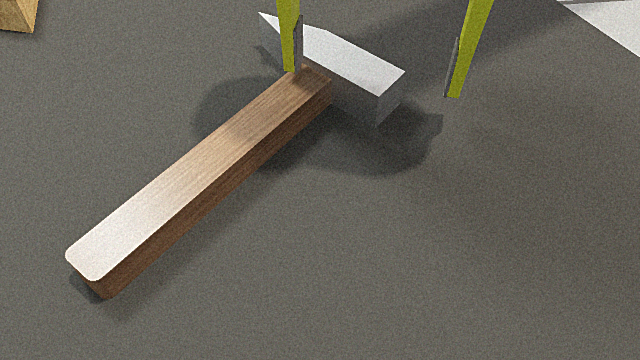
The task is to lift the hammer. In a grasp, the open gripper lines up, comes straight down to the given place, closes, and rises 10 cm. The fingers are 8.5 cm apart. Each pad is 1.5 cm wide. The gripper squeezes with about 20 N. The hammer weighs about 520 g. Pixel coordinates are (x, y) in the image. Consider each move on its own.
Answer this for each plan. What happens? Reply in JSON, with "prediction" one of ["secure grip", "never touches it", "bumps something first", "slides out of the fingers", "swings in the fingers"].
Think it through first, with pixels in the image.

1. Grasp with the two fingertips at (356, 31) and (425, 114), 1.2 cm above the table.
Way in: clear.
The fingers overlap it by 1.5 cm from their tips.
They meet a corner or a slope.
That's too steep for friction to hold.
Answer: {"prediction": "slides out of the fingers"}

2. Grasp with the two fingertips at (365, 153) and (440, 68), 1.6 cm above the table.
Way in: clear.
Between the pads: nothing. They close 0.3 cm to the side of it.
Answer: {"prediction": "never touches it"}
